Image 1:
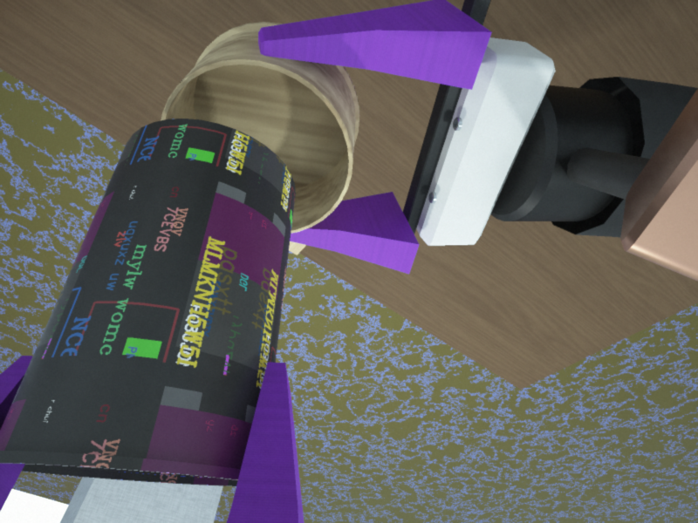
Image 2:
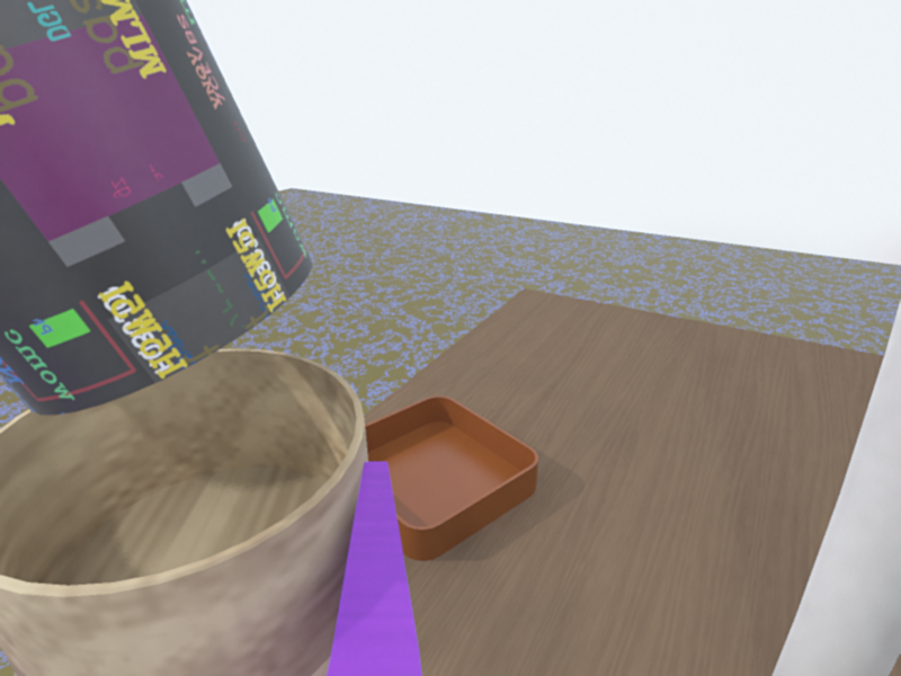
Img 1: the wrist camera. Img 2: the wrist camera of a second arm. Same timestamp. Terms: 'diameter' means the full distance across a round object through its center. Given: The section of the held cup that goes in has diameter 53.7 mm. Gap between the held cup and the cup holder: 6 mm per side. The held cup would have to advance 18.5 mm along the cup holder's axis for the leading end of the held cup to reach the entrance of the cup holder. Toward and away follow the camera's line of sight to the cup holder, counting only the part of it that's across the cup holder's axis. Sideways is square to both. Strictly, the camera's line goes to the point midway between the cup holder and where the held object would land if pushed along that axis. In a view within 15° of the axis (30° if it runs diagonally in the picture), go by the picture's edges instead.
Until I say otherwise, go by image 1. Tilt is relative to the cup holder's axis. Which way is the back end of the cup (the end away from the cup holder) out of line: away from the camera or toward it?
Away from the camera
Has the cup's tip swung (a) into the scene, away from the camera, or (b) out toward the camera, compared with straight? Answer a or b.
b
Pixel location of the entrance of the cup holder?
(257, 160)
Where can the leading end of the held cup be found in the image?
(213, 182)
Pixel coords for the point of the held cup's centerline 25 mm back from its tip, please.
(196, 247)
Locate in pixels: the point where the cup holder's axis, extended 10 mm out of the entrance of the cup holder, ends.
(251, 174)
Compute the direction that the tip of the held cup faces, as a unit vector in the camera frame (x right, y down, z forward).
[0.05, -0.87, 0.49]
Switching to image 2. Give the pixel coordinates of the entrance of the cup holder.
(175, 435)
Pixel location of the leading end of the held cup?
(178, 319)
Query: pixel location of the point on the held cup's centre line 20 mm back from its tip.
(112, 220)
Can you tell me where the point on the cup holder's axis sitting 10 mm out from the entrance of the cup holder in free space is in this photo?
(162, 389)
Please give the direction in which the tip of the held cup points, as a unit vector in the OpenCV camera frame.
[0.33, 0.82, 0.47]
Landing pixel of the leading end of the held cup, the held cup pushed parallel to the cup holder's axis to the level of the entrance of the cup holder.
(199, 402)
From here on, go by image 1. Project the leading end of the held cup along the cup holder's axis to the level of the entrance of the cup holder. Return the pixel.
(227, 155)
